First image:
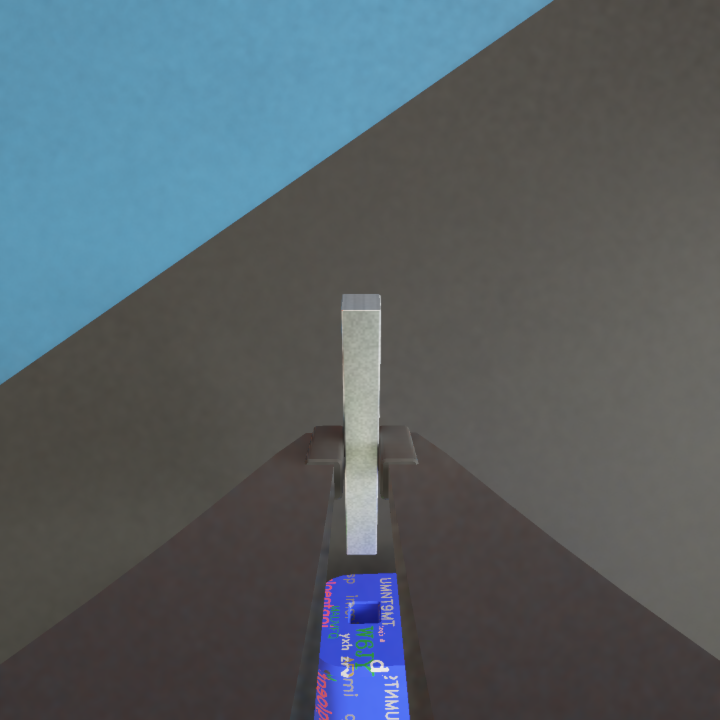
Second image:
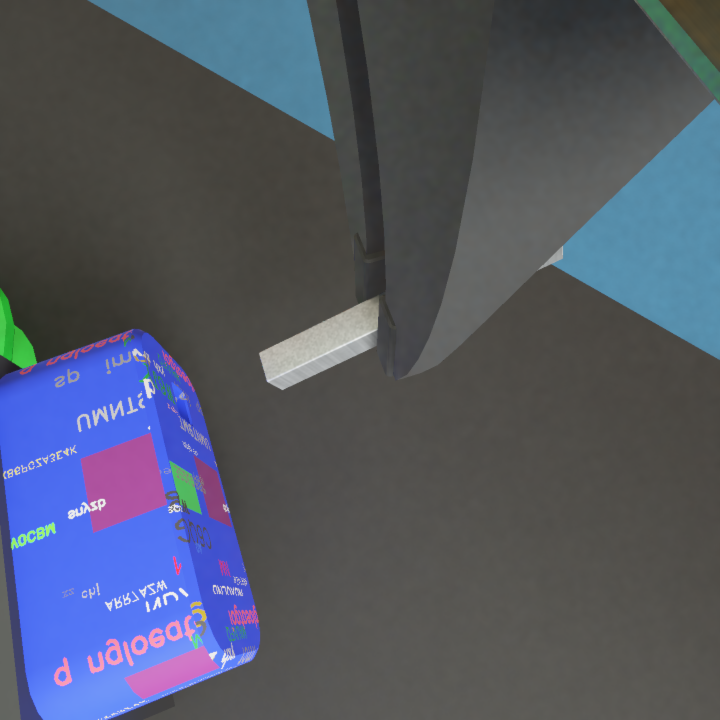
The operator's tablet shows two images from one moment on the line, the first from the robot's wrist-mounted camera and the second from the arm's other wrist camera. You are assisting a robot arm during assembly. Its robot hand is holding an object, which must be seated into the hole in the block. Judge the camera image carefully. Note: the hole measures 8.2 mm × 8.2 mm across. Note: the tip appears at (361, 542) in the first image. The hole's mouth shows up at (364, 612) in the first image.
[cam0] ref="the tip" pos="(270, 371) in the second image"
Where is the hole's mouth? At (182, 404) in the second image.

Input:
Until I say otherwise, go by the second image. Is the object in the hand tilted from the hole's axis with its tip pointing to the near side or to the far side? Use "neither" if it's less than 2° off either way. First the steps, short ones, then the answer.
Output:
If it were straight, the object would be seen about 86° from end-on
It's seen about 70° from end-on
Its rear end leans 86 - 70 = 16° to the near side, so its tip points to the far side
So: far side
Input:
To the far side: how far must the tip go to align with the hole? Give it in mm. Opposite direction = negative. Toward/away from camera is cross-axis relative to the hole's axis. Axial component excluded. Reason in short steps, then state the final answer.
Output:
The second image: tip at (270, 371), hole at (182, 404)
The first image: tip at (361, 542), hole at (364, 612)
Let g be the gap along the axis, d the offset away from the second image's camera, and s the offset downward in the second image
s ≈ 0.0 mm
In the second image it looks 21.3 mm out along the axis: 0.97 g + 0.23 d = 21.3
In the first image it looks 0.0 mm across the axis (right is positive): -0.41 d + 0.91 s = 0.0
Solving: g = 22.0 mm, d = 0.0 mm
So: 0.0
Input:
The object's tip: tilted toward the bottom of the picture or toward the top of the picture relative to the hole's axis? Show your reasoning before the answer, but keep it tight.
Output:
Tip at (270, 371)
20 mm back along its center line: (345, 336)
If it were straight, that would be at (349, 342)
The difference has a component of 7.3 px toward the top of the picture
At about 4.25 px/mm, that's 7.3 / 4.25 = 1.7 mm
Its rear end leans asin(1.7 / 20) = 5° that way, so its tip points toward the bottom of the picture
So: down
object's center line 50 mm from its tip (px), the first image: (361, 387)
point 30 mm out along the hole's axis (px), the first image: (360, 515)
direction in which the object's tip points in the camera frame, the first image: [0.00, 0.85, 0.52]
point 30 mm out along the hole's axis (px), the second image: (302, 359)
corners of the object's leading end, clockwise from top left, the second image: (258, 352), (274, 362), (282, 390), (266, 382)
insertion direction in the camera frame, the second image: [-0.93, 0.35, -0.08]
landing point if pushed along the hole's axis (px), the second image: (182, 404)
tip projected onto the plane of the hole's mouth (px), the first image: (364, 612)
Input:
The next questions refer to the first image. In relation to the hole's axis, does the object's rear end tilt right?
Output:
yes
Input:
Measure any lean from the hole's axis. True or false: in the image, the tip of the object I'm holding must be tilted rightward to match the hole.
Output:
True
